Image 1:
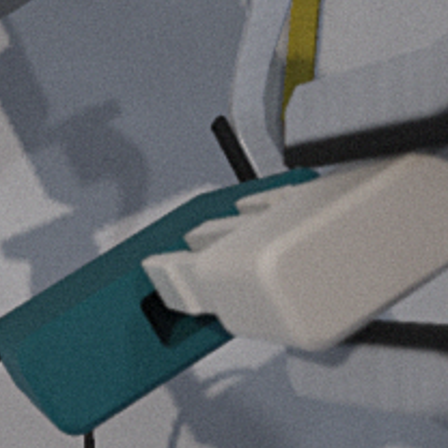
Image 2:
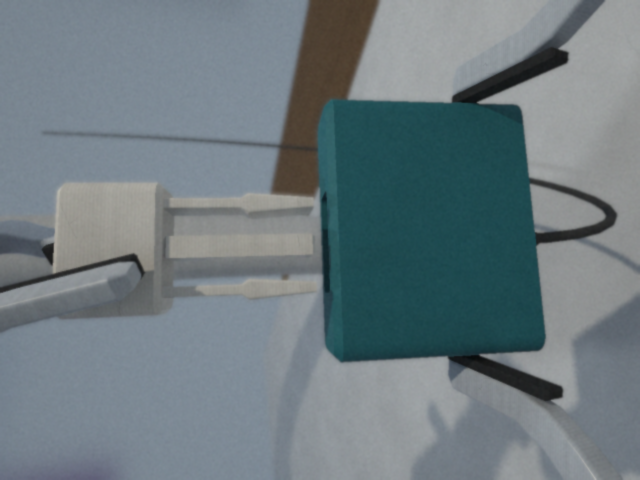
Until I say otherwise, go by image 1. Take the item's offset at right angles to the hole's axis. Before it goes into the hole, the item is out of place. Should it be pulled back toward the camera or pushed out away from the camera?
Pushed out
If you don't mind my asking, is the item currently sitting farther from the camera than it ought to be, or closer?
closer
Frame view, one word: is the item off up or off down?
up
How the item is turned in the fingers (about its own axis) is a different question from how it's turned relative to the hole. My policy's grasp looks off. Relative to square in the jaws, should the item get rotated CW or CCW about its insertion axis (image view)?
CW
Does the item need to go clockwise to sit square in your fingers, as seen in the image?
Yes
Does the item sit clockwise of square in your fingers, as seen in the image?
No
